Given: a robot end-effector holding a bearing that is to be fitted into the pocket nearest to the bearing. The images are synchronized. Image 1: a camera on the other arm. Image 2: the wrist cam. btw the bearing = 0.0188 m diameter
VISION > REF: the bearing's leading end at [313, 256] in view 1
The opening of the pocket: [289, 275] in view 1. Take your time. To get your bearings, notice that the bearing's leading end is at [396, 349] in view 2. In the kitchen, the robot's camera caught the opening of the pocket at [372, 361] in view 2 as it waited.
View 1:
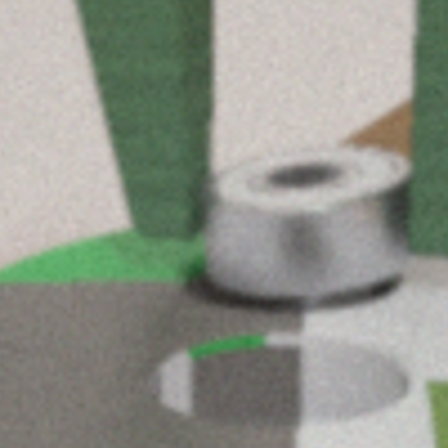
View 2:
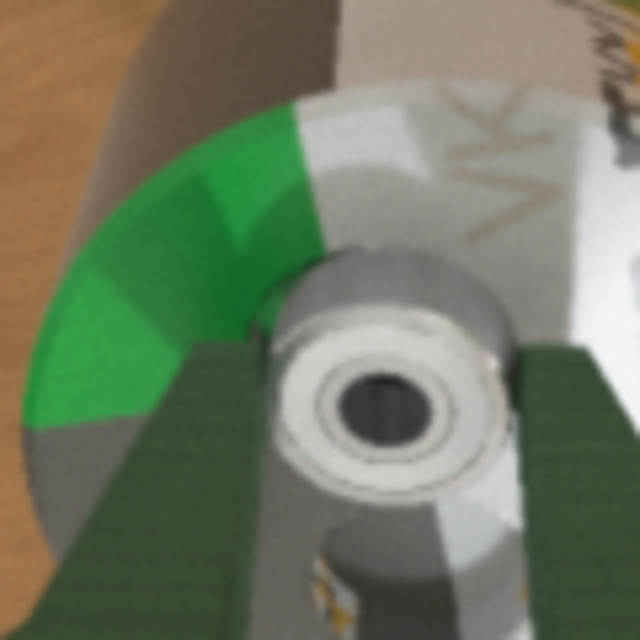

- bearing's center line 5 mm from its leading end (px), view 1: [307, 204]
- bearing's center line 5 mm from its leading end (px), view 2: [389, 389]
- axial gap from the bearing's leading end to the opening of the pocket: 1.3 mm
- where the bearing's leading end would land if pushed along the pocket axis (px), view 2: [396, 340]
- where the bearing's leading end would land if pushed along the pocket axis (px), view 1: [313, 270]

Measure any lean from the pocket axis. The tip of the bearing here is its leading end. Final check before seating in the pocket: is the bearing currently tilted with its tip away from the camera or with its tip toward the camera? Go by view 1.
It is tilted with its tip 3° away from the camera.

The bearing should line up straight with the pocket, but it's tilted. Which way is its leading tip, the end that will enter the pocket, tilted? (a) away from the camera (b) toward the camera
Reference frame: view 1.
a

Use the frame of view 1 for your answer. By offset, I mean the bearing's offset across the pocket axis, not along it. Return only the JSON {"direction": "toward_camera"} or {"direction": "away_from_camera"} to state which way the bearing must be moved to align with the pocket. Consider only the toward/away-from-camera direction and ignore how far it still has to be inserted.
{"direction": "toward_camera"}

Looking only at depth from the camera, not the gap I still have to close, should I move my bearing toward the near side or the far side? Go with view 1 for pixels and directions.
Toward the near side.

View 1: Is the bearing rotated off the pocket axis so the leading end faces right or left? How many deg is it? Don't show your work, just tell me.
right, 7°

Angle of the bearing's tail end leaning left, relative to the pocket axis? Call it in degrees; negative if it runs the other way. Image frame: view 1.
7

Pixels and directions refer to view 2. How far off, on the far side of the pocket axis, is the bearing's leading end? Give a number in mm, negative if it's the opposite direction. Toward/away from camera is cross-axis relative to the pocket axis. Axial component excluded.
-1.9

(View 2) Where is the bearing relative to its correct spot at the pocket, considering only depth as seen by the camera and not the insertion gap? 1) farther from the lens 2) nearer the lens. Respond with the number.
2
